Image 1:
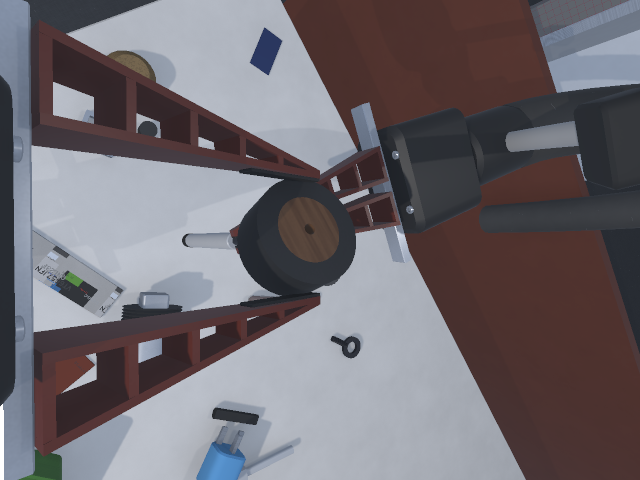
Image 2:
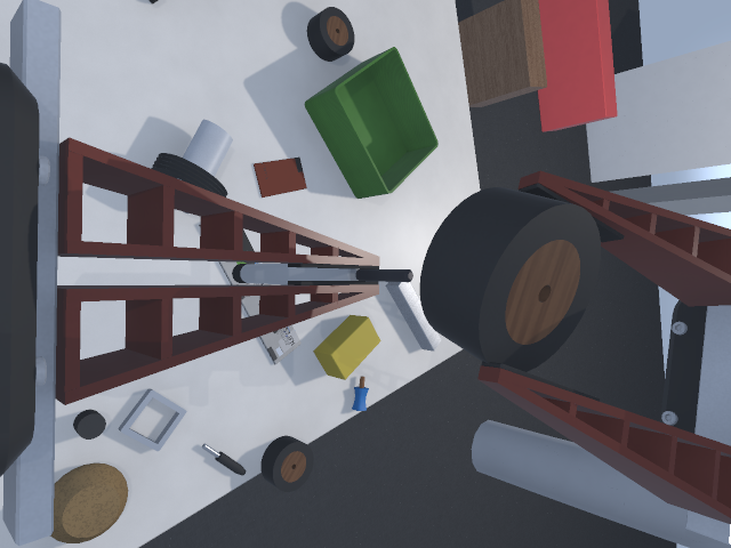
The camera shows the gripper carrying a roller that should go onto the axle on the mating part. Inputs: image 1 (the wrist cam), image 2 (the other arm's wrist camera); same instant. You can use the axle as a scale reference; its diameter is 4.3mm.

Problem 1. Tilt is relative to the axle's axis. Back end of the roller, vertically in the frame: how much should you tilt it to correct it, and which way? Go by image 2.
19.0°, up

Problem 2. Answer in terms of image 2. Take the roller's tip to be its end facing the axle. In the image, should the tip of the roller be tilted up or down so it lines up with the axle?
down
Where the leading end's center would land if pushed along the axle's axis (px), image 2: (408, 266)
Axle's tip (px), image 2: (410, 275)
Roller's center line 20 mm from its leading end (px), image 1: (308, 230)

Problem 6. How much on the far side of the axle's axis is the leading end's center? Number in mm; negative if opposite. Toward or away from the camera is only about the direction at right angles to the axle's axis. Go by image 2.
-1

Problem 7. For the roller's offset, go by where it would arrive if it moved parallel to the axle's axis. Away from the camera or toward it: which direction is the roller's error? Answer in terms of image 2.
Toward the camera.
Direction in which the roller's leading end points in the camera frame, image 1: [-0.51, 0.34, 0.79]

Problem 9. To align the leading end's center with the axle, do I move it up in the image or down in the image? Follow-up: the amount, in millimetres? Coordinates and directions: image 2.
Down, 3 mm

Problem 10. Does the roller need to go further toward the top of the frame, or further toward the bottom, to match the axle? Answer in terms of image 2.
Further toward the bottom
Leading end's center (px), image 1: (285, 247)
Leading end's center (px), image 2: (479, 265)
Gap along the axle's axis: 27 mm
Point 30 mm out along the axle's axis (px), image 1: (284, 241)
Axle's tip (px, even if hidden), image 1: (255, 241)
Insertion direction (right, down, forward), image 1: [-0.55, 0.00, 0.84]

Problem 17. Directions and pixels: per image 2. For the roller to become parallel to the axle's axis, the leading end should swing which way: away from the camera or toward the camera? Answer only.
Toward

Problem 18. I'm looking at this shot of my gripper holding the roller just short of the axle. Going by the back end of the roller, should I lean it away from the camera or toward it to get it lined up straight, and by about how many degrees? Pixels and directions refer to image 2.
Away from the camera, 7.2°
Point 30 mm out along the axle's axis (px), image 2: (491, 276)
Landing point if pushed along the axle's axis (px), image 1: (259, 246)
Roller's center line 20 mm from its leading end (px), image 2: (539, 291)

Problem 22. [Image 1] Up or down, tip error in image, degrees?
Down 20.3°

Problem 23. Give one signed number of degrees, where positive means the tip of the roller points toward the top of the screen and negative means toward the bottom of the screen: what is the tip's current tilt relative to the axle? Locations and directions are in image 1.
-20.3

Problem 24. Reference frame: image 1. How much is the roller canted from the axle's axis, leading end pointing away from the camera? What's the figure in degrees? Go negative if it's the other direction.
1.0

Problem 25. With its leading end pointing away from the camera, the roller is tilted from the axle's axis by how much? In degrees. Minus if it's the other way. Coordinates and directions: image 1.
1.0
